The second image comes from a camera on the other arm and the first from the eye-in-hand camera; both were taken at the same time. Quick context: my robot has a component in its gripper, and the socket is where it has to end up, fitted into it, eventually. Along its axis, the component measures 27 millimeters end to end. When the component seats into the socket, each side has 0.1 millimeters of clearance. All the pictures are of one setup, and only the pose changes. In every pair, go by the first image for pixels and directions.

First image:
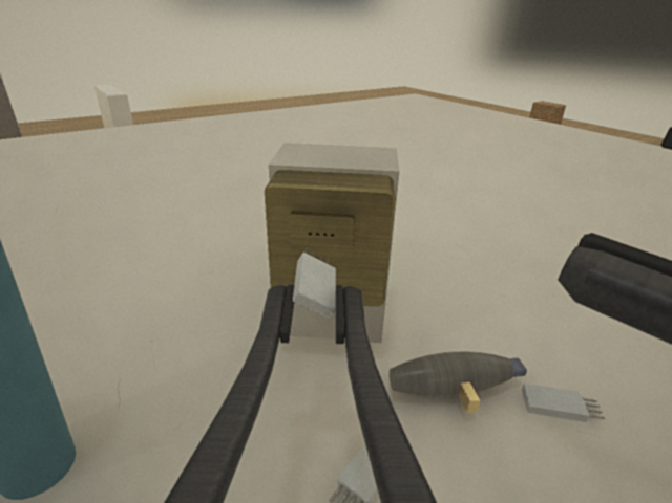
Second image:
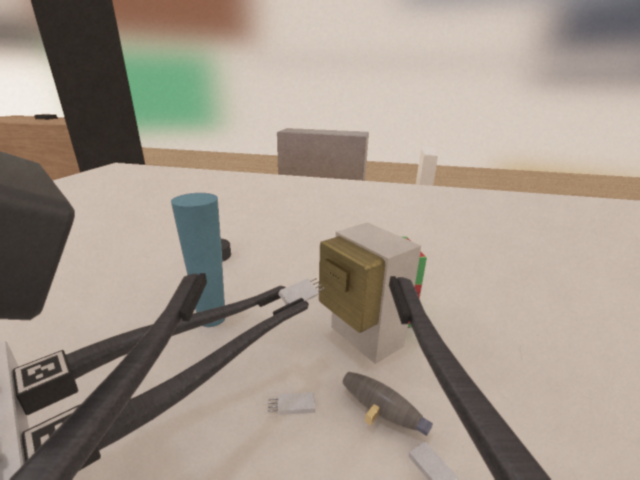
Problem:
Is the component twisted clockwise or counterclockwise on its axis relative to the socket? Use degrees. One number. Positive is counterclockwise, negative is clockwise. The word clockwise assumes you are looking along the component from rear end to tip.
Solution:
-29

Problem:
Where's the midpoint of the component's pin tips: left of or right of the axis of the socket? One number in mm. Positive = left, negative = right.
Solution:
-0.4

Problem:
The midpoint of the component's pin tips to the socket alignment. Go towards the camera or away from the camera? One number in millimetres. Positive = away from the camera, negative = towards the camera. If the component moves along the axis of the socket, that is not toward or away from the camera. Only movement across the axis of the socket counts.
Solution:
-1.3

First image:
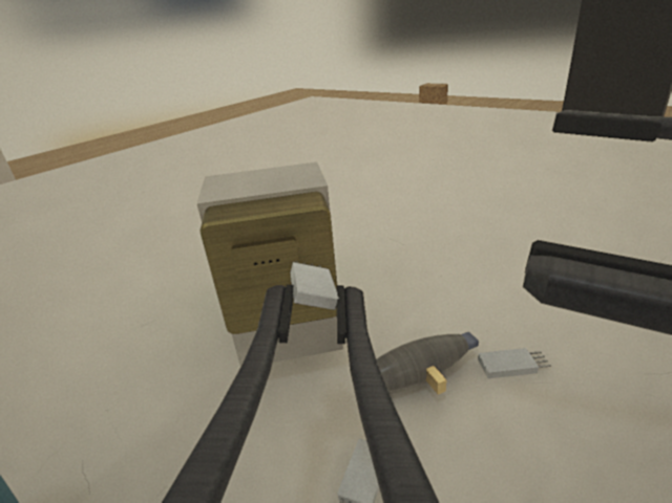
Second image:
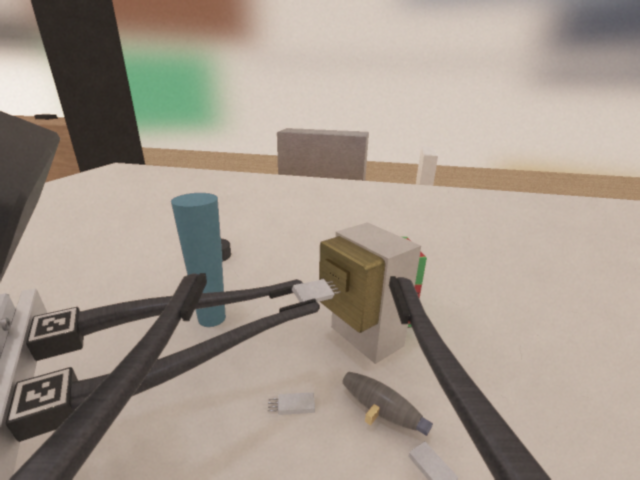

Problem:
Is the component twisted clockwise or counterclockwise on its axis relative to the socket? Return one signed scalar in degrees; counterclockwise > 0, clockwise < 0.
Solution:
-21

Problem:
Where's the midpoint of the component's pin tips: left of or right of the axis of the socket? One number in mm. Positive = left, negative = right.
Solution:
-13.2

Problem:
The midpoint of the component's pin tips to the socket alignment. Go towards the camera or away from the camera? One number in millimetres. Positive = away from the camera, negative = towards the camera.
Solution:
3.0
